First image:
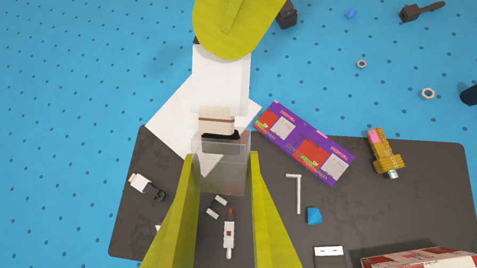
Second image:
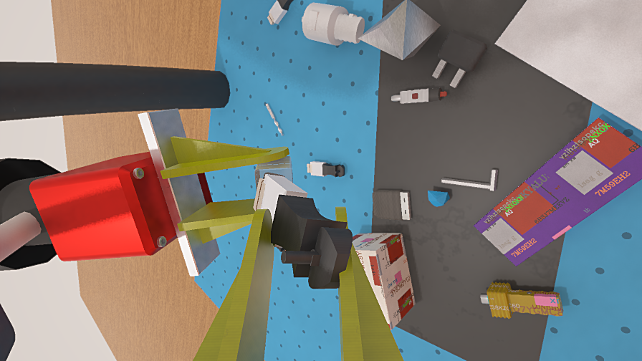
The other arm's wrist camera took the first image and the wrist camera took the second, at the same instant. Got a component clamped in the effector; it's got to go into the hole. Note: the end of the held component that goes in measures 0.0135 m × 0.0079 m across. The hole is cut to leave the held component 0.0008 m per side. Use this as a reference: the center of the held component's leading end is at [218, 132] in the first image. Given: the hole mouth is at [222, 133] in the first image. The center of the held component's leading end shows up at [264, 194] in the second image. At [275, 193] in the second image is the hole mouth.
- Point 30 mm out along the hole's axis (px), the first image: [220, 53]
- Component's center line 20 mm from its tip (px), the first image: [220, 78]
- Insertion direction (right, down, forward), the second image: [-0.12, -0.28, 0.95]
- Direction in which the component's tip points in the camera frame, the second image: [-0.43, -0.24, 0.87]
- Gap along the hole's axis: 2 mm
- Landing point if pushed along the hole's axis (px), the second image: [265, 192]
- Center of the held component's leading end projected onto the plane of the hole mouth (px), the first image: [218, 138]
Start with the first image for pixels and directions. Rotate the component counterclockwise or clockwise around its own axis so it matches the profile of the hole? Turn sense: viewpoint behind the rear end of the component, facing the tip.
Counterclockwise
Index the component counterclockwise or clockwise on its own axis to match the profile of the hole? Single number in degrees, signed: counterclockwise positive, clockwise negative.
17
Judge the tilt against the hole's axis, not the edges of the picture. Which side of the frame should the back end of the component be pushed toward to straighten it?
Left
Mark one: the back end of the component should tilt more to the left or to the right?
left
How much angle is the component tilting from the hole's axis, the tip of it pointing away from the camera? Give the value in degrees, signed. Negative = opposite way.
-19
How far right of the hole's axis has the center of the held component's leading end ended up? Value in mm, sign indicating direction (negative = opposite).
-1
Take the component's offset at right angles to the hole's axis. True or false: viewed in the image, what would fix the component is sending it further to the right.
True
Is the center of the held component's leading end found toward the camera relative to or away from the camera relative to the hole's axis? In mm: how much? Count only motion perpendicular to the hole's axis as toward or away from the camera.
Toward, 4 mm
